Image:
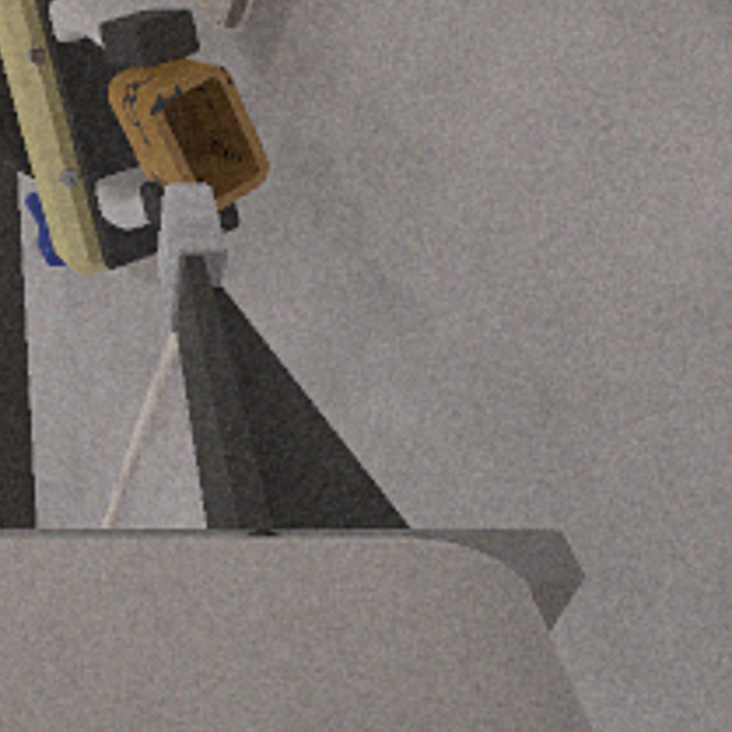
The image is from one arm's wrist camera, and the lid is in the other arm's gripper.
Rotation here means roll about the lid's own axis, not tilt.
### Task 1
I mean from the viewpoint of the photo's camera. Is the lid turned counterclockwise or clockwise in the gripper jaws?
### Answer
Counterclockwise
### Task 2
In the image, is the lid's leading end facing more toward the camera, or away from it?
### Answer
Toward
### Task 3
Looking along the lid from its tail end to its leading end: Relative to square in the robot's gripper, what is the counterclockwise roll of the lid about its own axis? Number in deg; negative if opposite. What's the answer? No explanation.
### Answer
-13
